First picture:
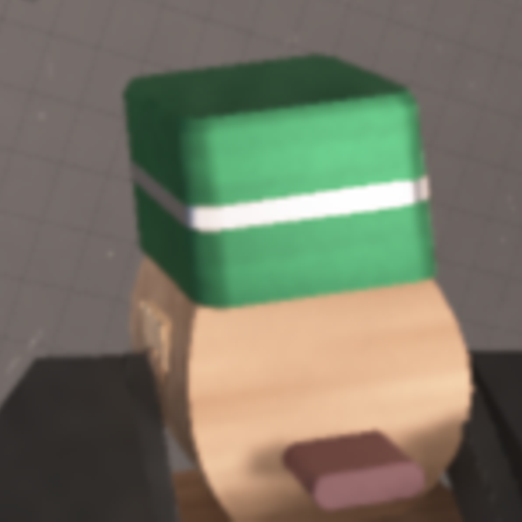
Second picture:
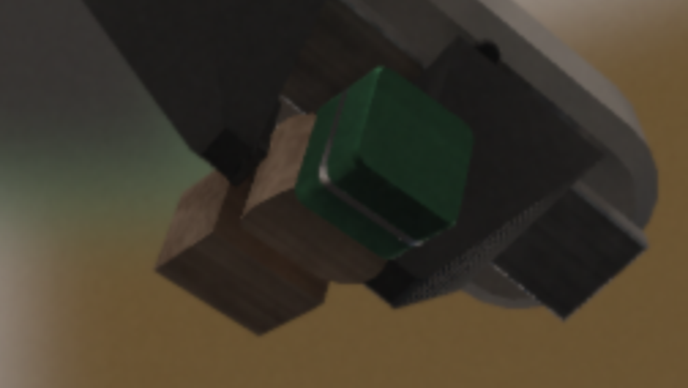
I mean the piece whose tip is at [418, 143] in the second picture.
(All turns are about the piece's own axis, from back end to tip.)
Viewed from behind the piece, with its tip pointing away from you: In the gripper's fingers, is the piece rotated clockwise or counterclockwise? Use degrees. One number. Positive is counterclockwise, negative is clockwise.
-8.9

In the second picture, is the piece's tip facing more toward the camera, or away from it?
toward
